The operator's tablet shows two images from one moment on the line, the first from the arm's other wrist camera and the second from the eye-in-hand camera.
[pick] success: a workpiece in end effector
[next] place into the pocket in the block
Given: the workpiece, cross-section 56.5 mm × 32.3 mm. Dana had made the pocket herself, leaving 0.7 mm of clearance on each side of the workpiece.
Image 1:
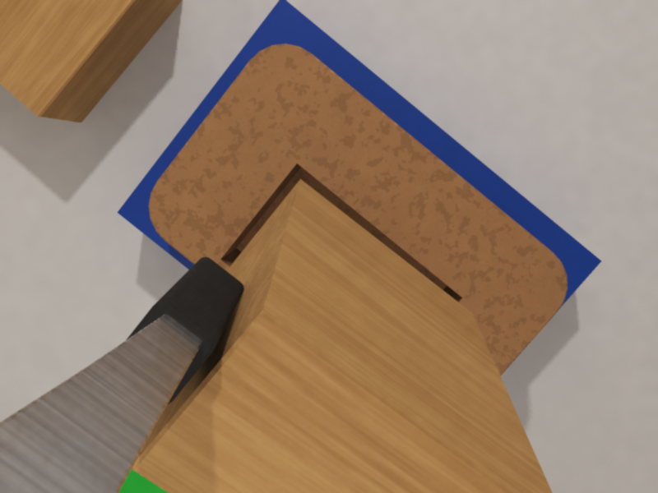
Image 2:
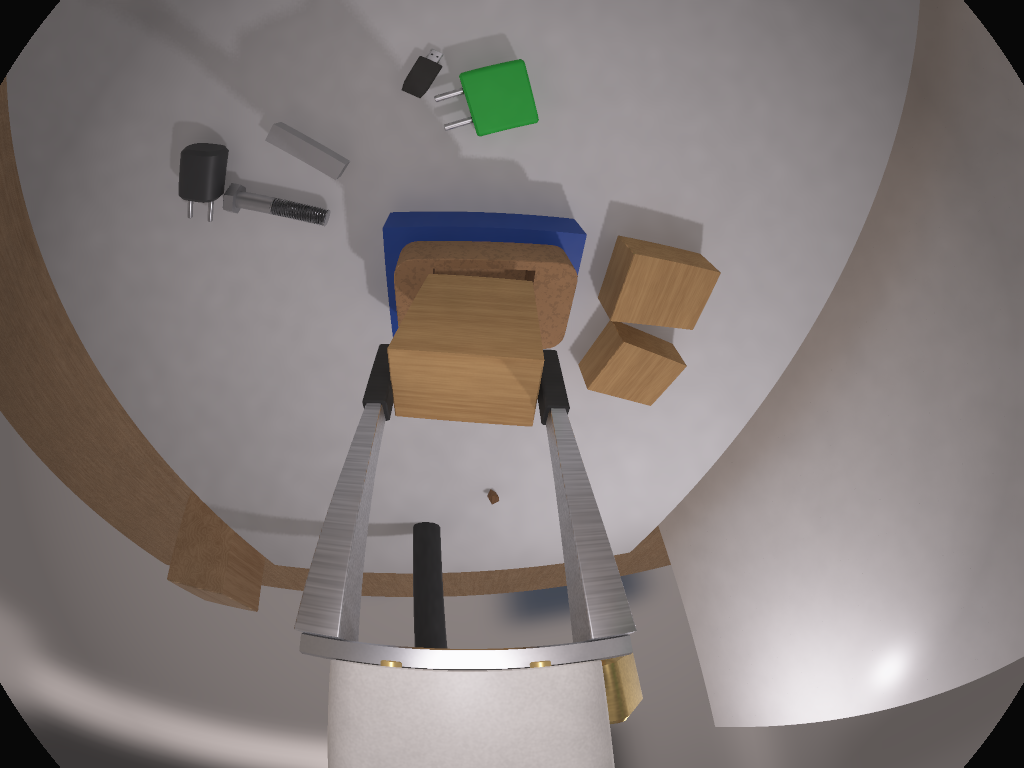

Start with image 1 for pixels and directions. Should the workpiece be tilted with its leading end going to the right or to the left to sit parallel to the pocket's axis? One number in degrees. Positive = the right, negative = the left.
1
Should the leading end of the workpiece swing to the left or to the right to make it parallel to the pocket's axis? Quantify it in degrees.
1° right
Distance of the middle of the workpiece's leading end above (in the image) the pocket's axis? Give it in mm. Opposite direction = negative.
-2.1
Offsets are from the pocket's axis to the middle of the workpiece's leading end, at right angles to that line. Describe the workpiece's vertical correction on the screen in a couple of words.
Move it up
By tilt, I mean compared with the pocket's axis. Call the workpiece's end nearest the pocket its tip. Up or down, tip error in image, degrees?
Up 11°
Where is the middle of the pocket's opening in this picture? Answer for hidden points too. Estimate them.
(341, 278)
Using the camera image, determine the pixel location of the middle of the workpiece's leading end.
(348, 293)
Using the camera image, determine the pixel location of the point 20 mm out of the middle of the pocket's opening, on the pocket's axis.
(339, 292)
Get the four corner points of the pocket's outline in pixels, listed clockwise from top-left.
(296, 163), (462, 297), (383, 389), (220, 259)
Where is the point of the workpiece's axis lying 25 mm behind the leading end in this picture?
(349, 335)
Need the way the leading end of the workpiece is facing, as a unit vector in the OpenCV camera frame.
[0.02, -0.31, 0.95]
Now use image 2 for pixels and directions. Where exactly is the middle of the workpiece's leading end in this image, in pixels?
(478, 303)
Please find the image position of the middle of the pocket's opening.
(482, 294)
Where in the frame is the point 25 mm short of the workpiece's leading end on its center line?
(475, 323)
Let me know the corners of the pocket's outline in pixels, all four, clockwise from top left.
(432, 268), (535, 270), (527, 318), (433, 318)
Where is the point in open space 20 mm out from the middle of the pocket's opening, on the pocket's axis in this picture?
(485, 313)
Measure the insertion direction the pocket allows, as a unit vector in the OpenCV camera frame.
[-0.13, -0.70, 0.70]
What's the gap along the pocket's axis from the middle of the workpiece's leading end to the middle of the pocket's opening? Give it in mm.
10.4 mm
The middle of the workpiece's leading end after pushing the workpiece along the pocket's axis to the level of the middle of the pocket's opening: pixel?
(477, 293)
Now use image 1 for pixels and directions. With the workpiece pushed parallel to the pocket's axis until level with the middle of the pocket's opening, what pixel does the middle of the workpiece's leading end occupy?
(348, 286)
